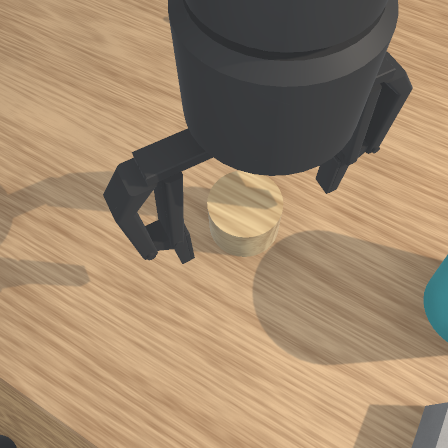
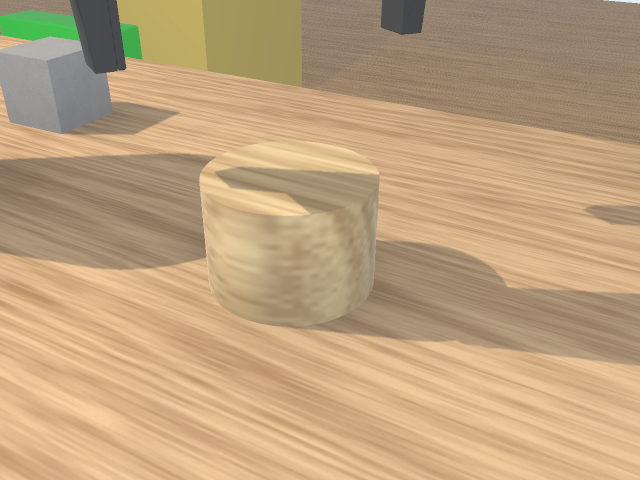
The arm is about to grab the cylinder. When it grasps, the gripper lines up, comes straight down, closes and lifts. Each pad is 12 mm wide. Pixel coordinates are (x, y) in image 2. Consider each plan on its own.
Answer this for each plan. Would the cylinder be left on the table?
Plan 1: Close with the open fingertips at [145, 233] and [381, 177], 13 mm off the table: Yes.
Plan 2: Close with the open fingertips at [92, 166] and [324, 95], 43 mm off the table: Yes.
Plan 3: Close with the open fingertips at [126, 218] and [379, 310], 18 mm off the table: Yes.
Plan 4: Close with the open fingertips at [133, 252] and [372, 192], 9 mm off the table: Yes.
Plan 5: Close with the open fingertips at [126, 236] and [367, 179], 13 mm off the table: Yes.
